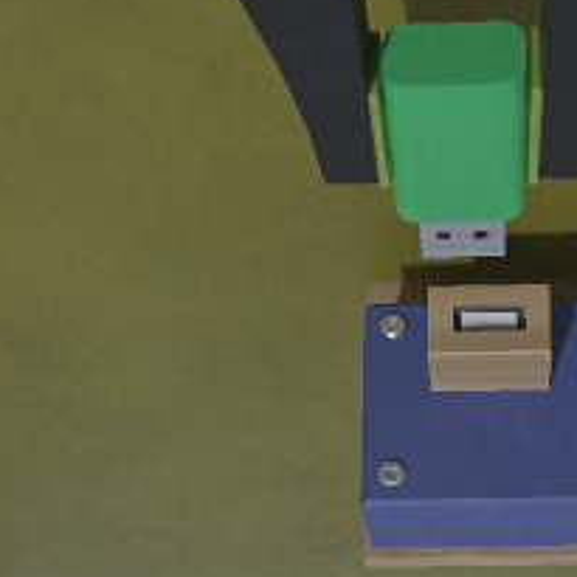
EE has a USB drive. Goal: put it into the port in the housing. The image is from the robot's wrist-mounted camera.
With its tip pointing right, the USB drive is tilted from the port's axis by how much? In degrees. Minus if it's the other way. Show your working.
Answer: Tip at [463, 243]
30 mm back along its center line: [456, 108]
If it were straight, that would be at [458, 110]
The difference has a component of 1.7 px left
At about 8.13 px/mm, that's 1.7 / 8.13 = 0.2 mm
Its rear end leans asin(0.2 / 30) = 0° that way
Answer: 0
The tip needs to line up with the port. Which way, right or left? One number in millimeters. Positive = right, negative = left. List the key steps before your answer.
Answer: Tip at [463, 243], port at [489, 318]
Gap along the axis ≈ 32.6 mm
Pushed straight in, it lands at [467, 349]
Its miss has a component of 21.9 px left
Scale that way ≈ 5.9 px/mm
Offset = 21.9 / 5.9 = 3.7 mm
Answer: 3.7
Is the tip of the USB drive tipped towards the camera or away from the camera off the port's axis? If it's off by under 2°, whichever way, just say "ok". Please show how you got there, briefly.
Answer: Tip at [463, 243]
30 mm back along its center line: [456, 108]
If it were straight, that would be at [458, 110]
The difference has a component of 1.6 px away from the camera
At about 6.83 px/mm, that's 1.6 / 6.83 = 0.2 mm
Its rear end leans asin(0.2 / 30) = 0° that way
Answer: ok
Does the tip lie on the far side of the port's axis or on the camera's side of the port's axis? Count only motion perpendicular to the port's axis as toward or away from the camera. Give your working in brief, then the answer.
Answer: Tip at [463, 243], port at [489, 318]
Gap along the axis ≈ 32.6 mm
Pushed straight in, it lands at [467, 349]
Its miss has a component of 30.5 px towards the camera
Scale that way ≈ 5.27 px/mm
Offset = 30.5 / 5.27 = 5.8 mm
Answer: camera's side
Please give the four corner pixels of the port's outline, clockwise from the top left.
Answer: [452, 306], [525, 304], [525, 330], [452, 332]
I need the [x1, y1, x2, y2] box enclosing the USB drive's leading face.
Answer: [422, 229, 505, 258]
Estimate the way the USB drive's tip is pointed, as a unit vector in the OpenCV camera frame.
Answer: [0.05, 0.32, 0.95]
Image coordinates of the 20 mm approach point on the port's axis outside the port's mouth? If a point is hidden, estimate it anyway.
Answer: [488, 254]
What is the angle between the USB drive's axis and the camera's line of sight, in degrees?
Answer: 33
